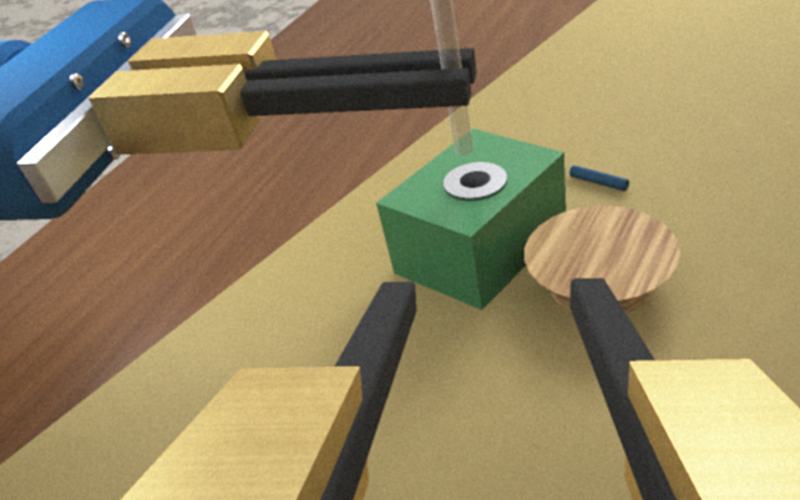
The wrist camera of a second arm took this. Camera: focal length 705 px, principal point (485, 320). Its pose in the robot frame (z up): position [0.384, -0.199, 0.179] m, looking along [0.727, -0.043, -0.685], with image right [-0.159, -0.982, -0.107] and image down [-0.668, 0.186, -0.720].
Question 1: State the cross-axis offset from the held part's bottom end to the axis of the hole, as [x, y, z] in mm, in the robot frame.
[-0.8, -2.4, 0.0]

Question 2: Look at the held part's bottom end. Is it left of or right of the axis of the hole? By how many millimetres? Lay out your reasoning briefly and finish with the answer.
Tip at (464, 150), hole at (475, 179)
Gap along the axis ≈ 12.2 mm
Pushed straight in, it lands at (468, 179)
Its miss has a component of 6.6 px left
Scale that way ≈ 2.66 px/mm
Offset = 6.6 / 2.66 = 2.5 mm
Final answer: Left, 2.5 mm

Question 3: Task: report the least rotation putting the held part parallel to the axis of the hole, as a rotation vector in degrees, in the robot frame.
[0, 0, 0]

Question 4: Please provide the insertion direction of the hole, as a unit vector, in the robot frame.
[0.00, 0.00, -1.00]

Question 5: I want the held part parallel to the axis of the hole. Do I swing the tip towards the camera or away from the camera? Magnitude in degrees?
0°

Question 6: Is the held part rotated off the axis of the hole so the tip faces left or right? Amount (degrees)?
0°

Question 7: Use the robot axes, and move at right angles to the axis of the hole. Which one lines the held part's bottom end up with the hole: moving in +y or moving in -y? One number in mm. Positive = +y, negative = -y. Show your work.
Move right ≈ 2.5 mm, along [-0.07, -1.00, 0.00]
Move away from the camera ≈ -0.6 mm, along [1.00, -0.07, 0.00]
y: 2.5 × -1.0 + -0.6 × -0.07 = -2.5 mm
Final answer: -2.5
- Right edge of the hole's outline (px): (490, 177)
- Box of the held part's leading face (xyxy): [455, 146, 473, 155]
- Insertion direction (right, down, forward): [0.11, 0.72, 0.69]
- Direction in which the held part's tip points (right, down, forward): [0.11, 0.72, 0.68]
